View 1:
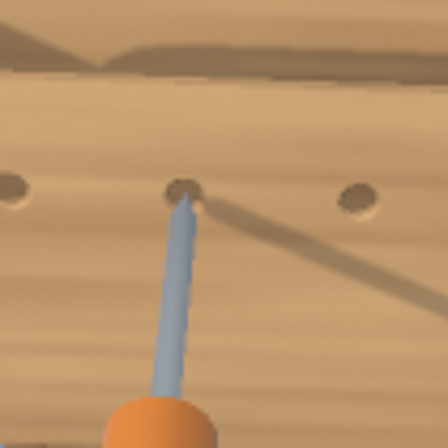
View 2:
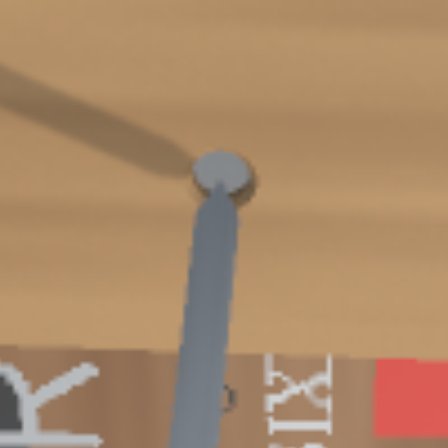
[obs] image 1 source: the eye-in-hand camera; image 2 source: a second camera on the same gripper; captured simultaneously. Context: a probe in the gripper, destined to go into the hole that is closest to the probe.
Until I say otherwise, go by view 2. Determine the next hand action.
It's lined up and straight, so guide it straight in.

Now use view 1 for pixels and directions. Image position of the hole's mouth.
(185, 197)

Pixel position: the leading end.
(185, 196)

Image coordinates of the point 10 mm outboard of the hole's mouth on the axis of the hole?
(180, 248)

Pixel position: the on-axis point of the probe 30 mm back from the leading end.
(168, 363)

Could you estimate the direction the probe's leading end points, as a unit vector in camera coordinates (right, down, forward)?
[0.00, -0.71, 0.71]

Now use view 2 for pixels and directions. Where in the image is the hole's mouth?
(220, 180)

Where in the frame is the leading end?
(220, 184)

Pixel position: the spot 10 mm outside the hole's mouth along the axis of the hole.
(211, 263)

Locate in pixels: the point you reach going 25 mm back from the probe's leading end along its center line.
(197, 406)

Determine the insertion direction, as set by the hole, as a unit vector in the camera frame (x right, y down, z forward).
[0.00, -0.71, 0.71]

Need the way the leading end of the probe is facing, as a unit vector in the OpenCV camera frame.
[0.00, -0.71, 0.71]

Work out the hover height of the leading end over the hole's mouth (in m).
0.0002 m

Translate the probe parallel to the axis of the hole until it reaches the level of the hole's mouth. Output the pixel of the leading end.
(220, 183)

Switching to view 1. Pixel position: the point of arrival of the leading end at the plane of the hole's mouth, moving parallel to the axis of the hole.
(185, 195)
